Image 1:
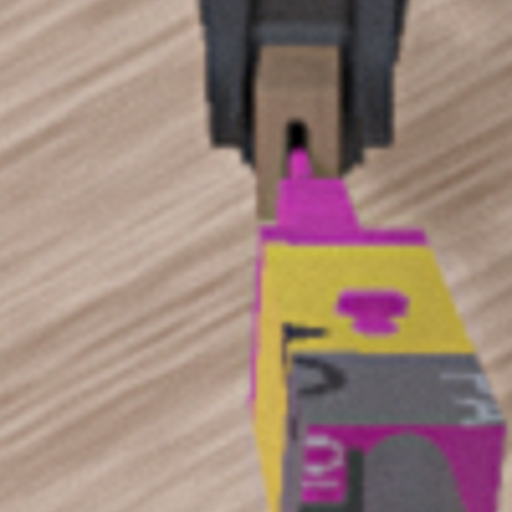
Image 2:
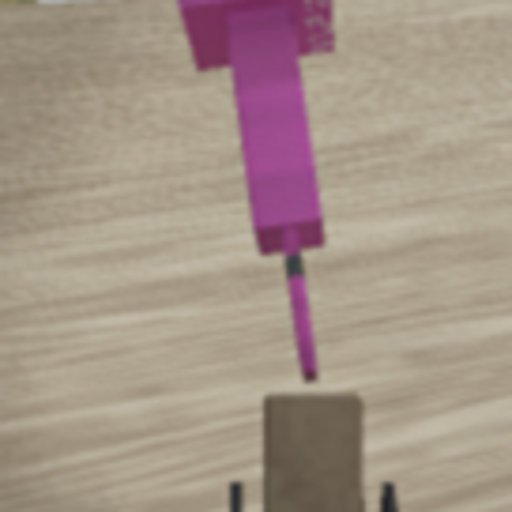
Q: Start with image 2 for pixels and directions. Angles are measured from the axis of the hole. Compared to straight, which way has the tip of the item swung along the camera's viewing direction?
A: Away from the camera
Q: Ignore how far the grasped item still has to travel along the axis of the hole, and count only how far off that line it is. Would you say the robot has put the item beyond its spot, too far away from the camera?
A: Yes
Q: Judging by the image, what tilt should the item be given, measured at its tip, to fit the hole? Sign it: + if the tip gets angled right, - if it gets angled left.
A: -8°
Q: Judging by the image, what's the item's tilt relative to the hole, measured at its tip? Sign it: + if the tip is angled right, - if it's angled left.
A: 8°
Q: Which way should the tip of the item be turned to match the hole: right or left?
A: Left
